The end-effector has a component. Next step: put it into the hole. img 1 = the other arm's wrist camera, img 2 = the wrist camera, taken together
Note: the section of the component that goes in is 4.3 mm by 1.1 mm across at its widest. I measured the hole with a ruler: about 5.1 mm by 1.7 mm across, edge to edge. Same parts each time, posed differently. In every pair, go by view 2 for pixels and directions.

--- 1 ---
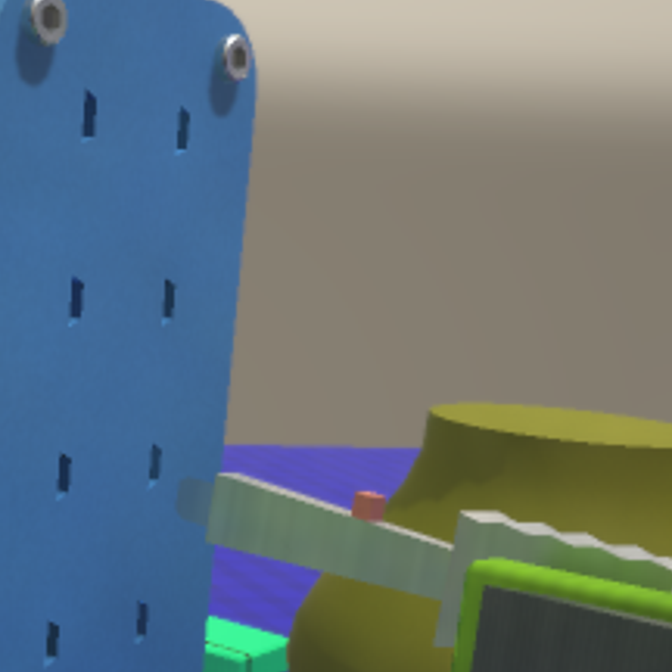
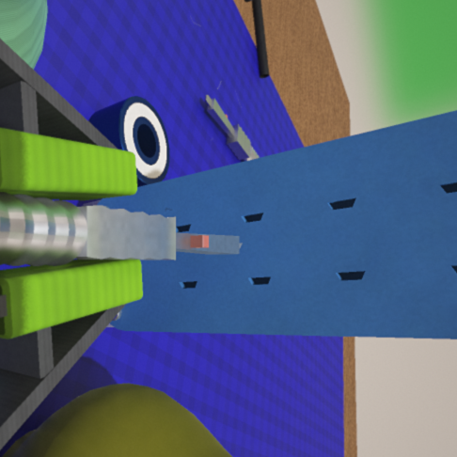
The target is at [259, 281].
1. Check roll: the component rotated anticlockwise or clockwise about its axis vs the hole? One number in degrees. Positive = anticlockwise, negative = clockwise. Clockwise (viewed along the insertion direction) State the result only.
-5

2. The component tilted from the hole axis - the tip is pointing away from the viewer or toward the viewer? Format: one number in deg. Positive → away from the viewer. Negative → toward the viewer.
-1

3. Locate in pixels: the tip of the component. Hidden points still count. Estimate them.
[234, 246]

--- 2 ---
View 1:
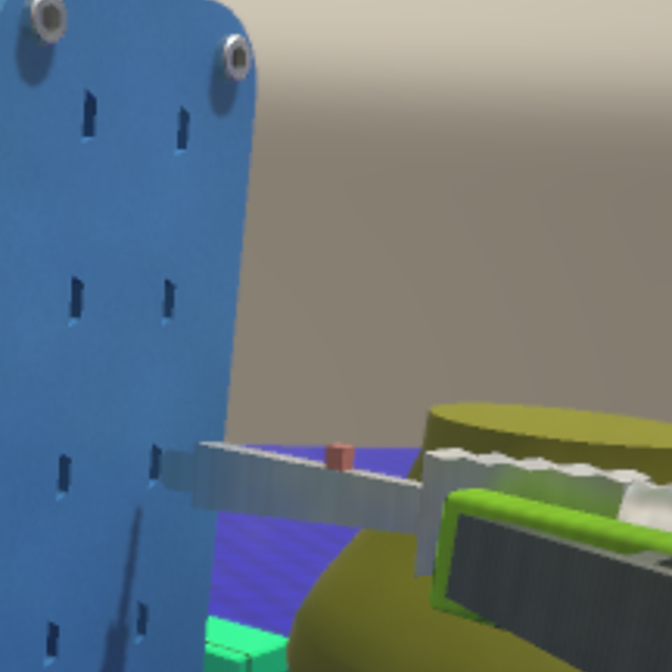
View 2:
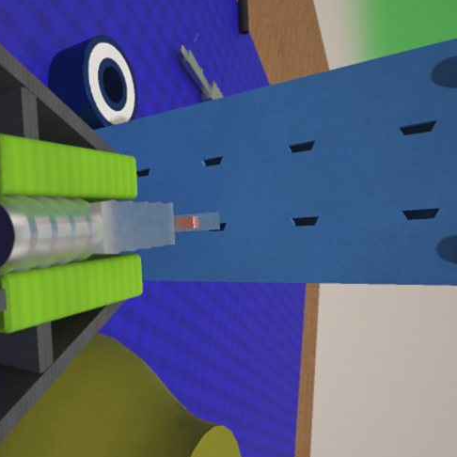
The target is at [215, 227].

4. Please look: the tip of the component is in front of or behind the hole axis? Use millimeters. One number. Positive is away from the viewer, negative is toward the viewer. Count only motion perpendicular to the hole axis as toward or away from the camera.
-0.3

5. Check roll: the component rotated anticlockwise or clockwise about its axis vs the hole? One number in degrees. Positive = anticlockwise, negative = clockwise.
0

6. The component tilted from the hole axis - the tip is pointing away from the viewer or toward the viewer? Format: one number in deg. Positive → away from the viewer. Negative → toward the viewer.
3

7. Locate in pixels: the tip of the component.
[212, 221]
